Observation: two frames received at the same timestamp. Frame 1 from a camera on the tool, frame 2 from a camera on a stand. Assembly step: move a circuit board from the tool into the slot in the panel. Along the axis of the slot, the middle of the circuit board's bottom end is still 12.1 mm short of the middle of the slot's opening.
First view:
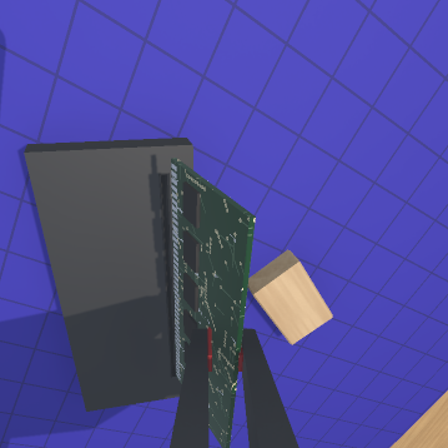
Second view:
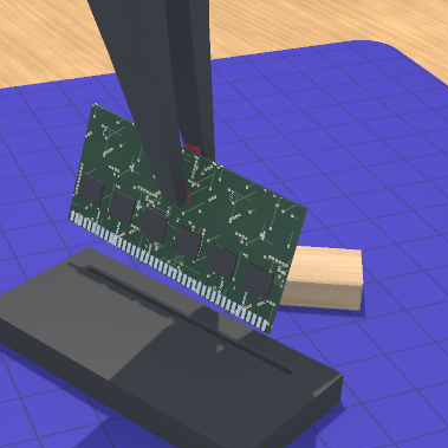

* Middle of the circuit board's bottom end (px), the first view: (176, 287)
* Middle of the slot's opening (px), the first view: (170, 293)
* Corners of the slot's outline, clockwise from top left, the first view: (161, 181), (167, 180), (176, 374), (172, 375)
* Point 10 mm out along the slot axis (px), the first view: (174, 307)
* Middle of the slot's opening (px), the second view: (183, 315)
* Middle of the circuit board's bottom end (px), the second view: (163, 273)
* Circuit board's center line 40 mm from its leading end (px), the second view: (192, 158)
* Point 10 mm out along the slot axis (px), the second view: (184, 290)
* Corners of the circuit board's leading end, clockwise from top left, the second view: (71, 221), (75, 221), (265, 330), (262, 331)
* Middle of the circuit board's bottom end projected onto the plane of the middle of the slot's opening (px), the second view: (162, 304)
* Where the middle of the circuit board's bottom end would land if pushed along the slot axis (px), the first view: (170, 271)

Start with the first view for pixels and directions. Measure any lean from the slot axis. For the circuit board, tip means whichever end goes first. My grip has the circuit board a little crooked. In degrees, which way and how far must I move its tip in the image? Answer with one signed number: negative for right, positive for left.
-13°

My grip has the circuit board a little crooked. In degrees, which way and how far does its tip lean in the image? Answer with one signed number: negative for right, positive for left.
13°

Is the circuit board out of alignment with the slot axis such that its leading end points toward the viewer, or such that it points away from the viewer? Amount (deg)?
Toward, 7°

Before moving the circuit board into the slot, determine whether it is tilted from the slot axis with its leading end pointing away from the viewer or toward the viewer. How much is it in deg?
Toward, 7°

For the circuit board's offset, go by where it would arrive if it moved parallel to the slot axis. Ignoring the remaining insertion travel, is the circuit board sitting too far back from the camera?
No.
